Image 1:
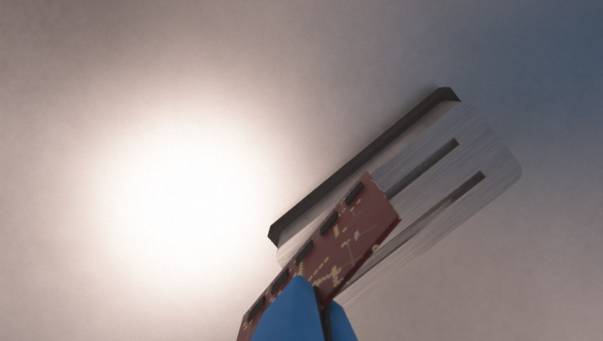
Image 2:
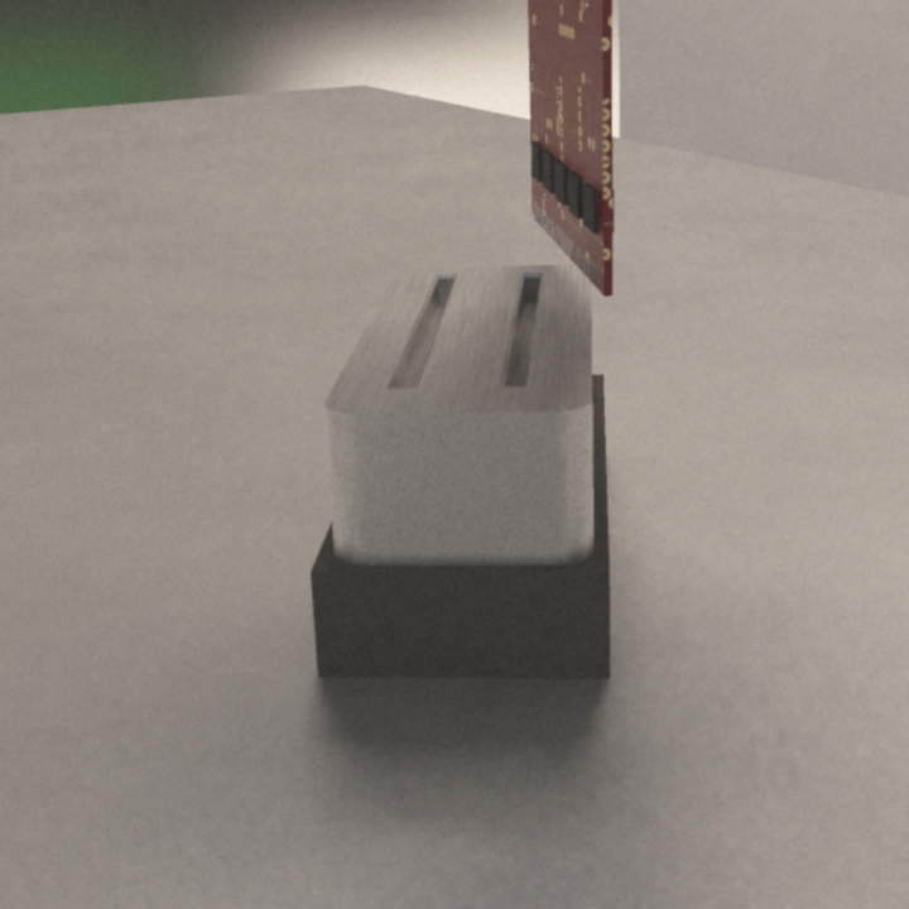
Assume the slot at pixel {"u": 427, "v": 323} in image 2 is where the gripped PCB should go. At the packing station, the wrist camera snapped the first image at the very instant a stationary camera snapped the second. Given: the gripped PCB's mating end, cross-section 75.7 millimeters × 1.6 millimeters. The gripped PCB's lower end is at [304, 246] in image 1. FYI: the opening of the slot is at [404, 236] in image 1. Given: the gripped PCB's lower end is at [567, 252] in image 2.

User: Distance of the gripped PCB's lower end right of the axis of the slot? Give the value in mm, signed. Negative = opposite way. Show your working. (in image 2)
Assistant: Leading end at [567, 252], slot at [427, 323]
Gap along the axis ≈ 5.4 mm
Pushed straight in, it lands at [568, 280]
Its miss has a component of 141.1 px right
Scale that way ≈ 5.49 px/mm
Offset = 141.1 / 5.49 = 25.7 mm
Answer: 25.7
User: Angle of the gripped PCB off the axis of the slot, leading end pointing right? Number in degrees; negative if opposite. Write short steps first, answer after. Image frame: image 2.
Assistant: Leading end at [567, 252]
30 mm back along its center line: [565, 91]
If it were straight, that would be at [565, 91]
The difference has a component of 0.0 px left
At about 5.45 px/mm, that's 0.0 / 5.45 = 0.0 mm
Its back end leans asin(0.0 / 30) = 0° that way
Answer: 0
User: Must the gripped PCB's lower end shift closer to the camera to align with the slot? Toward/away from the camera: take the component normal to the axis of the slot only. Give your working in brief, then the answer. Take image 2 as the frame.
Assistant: Image 2: leading end at [567, 252], slot at [427, 323]
Image 1: leading end at [304, 246], slot at [404, 236]
Let g be the gap along the axis, d the offset away from image 2's camera, and s the offset to the right in image 2
s ≈ 25.7 mm
In image 2 it looks 12.4 mm out along the axis: 0.97 g + 0.24 d - 0.01 s = 12.4
In image 1 it looks -34.7 mm across the axis (right is positive): -0.98 d - 0.17 s = -34.7
Solving: g = 5.4 mm, d = 31.0 mm
Answer: yes
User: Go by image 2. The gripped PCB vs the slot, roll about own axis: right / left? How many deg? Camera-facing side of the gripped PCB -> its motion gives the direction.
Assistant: 11 degrees right
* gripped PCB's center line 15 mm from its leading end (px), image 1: [303, 260]
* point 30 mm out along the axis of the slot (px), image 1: [422, 263]
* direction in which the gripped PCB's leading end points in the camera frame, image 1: [0.01, -0.17, 0.99]
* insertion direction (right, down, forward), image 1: [0.01, -0.17, 0.99]
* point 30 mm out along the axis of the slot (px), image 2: [420, 148]
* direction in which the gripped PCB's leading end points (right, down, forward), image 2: [0.04, 0.95, 0.32]
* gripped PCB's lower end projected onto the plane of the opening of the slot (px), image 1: [304, 241]
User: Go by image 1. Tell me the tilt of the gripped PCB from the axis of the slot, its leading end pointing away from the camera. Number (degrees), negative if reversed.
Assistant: 0
